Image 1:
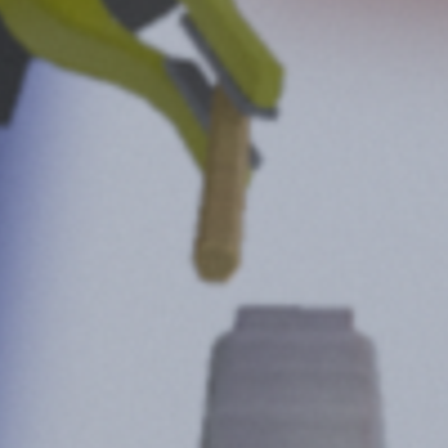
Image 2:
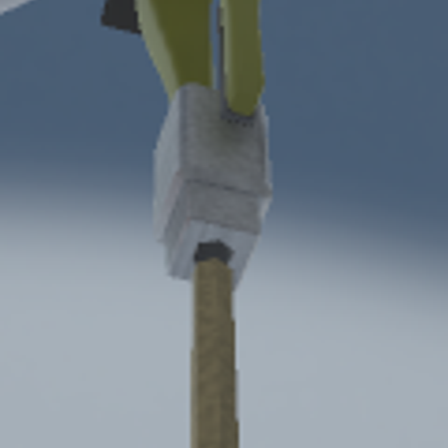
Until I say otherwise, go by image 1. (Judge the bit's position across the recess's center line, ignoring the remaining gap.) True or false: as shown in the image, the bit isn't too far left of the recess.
False

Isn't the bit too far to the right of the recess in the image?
No

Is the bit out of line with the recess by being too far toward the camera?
Yes

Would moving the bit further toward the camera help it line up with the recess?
No
